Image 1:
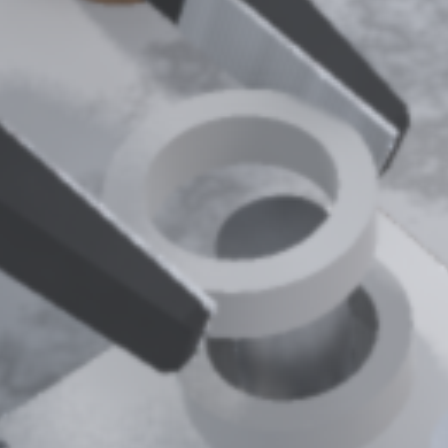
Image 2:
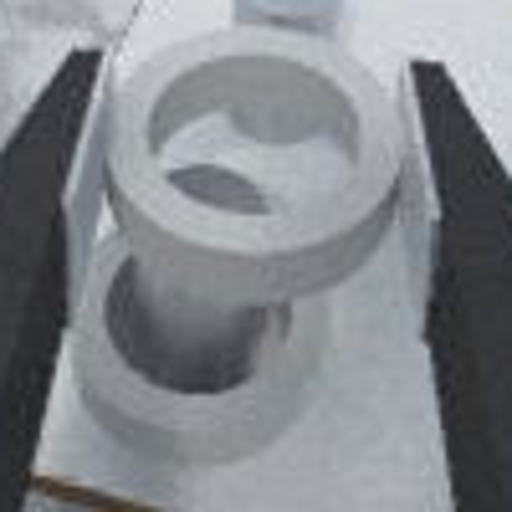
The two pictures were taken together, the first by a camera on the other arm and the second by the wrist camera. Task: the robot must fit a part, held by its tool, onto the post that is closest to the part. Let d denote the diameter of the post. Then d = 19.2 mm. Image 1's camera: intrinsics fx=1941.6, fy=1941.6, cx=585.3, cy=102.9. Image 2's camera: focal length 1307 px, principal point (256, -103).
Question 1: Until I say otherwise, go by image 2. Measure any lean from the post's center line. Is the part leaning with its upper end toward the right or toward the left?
Its upper end is leaning toward the left.
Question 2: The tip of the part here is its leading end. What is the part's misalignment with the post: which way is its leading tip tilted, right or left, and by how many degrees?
Right, 2 degrees
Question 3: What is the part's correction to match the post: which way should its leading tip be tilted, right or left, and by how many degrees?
Left, 2 degrees
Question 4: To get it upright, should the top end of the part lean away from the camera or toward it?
toward
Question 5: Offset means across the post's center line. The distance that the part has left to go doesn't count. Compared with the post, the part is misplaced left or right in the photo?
Right
